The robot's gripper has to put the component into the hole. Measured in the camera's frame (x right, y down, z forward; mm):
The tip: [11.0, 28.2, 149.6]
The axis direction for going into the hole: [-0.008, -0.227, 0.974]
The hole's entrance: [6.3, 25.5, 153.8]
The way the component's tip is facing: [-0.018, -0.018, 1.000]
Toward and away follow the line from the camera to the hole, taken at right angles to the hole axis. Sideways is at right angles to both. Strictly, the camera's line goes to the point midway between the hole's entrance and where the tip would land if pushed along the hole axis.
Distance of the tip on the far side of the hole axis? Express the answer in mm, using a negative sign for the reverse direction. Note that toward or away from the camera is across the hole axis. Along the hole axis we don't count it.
2.4
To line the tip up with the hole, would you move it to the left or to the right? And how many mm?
left, 4.4 mm
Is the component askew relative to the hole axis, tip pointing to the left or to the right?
left
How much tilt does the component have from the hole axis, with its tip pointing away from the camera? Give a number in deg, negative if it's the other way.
12
